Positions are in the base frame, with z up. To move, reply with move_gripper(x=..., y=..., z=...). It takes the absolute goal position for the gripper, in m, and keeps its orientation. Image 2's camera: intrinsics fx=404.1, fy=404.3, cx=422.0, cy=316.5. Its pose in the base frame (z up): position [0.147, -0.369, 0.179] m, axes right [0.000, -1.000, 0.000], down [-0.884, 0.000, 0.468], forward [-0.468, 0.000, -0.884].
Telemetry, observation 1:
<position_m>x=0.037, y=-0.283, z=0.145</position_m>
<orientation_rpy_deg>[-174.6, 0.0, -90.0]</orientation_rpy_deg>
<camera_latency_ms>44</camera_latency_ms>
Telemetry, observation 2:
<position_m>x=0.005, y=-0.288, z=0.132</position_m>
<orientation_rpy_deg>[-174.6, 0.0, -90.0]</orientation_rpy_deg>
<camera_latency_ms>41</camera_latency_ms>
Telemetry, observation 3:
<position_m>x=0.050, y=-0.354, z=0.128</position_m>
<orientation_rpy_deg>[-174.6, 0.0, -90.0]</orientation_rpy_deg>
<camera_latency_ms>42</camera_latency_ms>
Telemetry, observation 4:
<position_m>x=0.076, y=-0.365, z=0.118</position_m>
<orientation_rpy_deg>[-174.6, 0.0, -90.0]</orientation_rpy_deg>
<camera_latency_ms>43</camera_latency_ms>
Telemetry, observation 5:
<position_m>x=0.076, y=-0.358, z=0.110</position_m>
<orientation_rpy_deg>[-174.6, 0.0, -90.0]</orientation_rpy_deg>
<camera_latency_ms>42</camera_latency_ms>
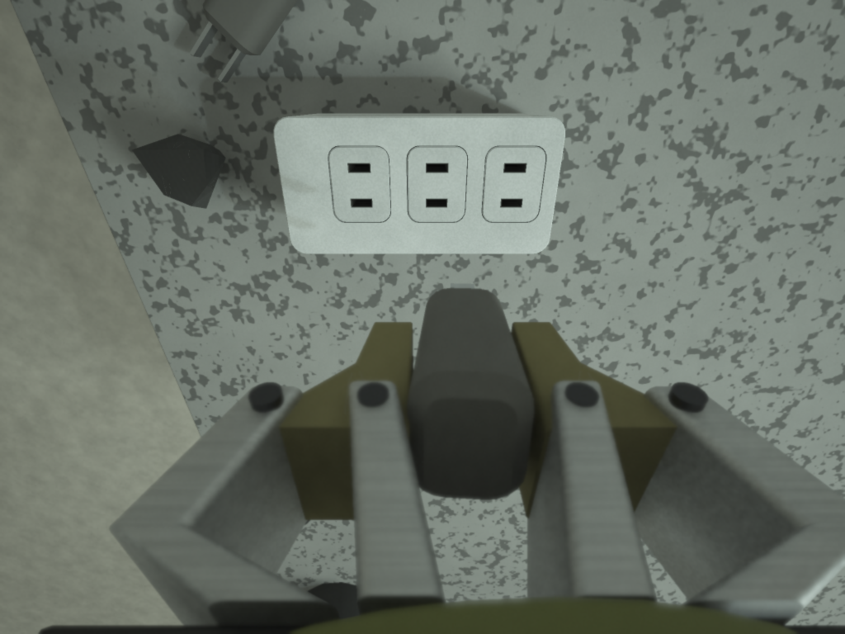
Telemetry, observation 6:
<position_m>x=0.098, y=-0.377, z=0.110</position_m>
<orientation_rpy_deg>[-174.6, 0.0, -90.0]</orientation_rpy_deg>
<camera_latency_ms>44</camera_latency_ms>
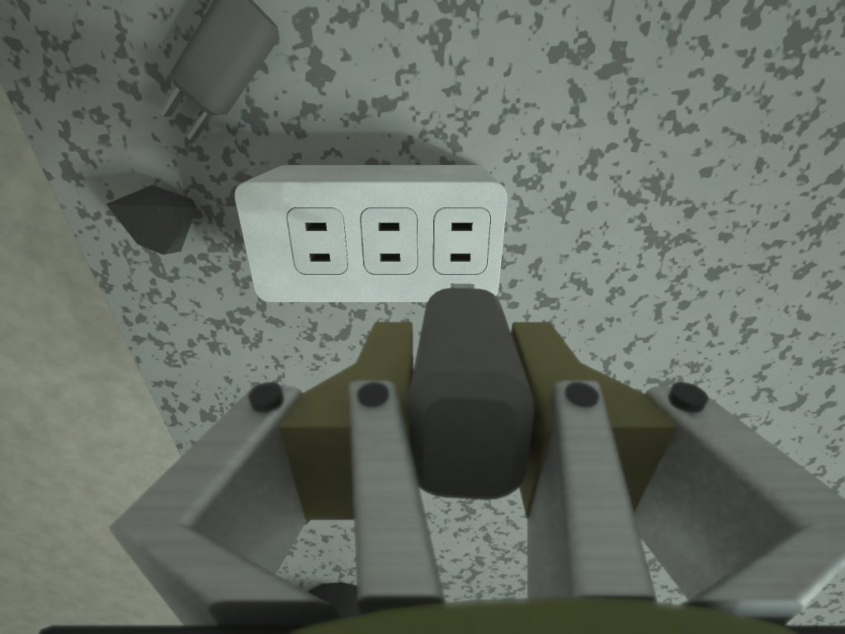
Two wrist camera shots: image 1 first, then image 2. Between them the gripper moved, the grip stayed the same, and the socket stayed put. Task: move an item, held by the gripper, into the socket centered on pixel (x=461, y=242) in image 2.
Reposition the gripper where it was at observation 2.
move_gripper(x=0.005, y=-0.288, z=0.132)
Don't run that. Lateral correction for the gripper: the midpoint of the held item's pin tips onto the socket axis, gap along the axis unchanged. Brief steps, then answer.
Now at x=0.098, y=-0.377, z=0.110
Move by x=0.001, y=-0.005, z=0.000
x: 0.098 + 0.001 = 0.099
y: -0.377 - 0.005 = -0.382
z: 0.110 + 0.000 = 0.110
=> move_gripper(x=0.099, y=-0.382, z=0.110)
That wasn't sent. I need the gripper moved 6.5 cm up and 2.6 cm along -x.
move_gripper(x=0.072, y=-0.377, z=0.175)
